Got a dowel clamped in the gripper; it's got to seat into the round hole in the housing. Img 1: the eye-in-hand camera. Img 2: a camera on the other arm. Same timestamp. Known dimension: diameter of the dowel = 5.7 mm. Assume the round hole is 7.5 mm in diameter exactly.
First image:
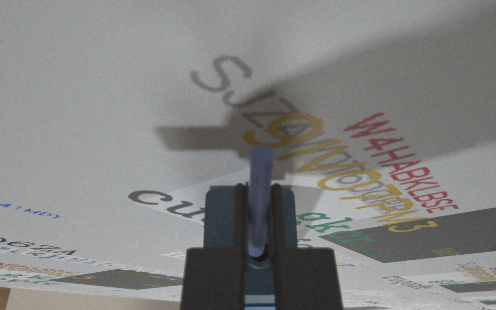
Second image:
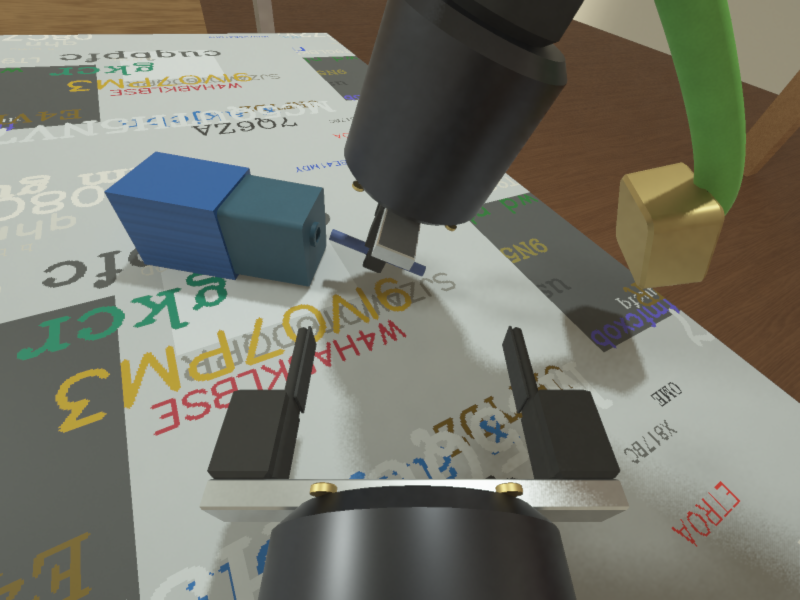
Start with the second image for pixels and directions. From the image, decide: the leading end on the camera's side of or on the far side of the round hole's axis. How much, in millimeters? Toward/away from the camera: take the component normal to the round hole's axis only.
Far side, 1 mm
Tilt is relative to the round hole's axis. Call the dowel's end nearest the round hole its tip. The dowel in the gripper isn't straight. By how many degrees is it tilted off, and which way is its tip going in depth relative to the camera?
9°, tip toward the camera
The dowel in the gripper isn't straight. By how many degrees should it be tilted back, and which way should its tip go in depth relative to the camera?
9°, tip away from the camera
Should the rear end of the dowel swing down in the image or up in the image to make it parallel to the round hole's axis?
Up
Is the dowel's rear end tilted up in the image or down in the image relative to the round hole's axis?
Down
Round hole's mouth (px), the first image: [259, 251]
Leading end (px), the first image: [255, 249]
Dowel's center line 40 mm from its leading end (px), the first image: [260, 177]
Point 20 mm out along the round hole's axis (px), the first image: [261, 237]
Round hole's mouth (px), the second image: [318, 234]
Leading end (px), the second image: [330, 234]
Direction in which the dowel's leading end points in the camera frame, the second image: [-0.92, -0.35, -0.17]
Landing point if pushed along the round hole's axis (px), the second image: [318, 232]
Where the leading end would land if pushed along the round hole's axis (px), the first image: [255, 252]
